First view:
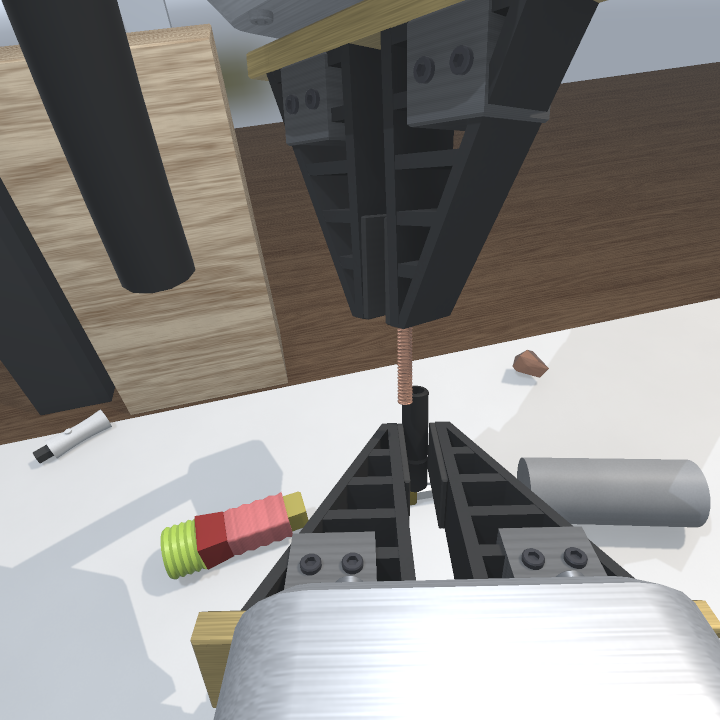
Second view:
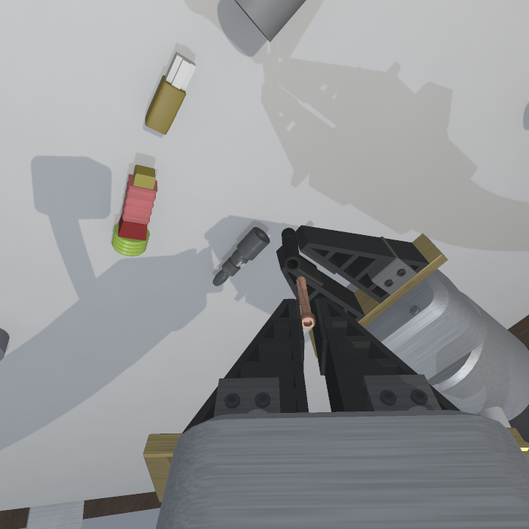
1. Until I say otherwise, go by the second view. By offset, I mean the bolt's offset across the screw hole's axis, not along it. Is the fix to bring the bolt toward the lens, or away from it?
Toward the lens, 8.6 mm.
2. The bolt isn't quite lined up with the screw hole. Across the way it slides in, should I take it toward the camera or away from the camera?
toward
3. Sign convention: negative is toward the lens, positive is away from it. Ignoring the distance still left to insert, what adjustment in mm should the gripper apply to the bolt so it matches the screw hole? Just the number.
-8.6
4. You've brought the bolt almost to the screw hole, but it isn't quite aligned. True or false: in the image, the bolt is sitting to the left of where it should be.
False
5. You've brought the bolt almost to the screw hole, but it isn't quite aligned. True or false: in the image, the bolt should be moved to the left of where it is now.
True
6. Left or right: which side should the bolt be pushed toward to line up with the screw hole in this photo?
left
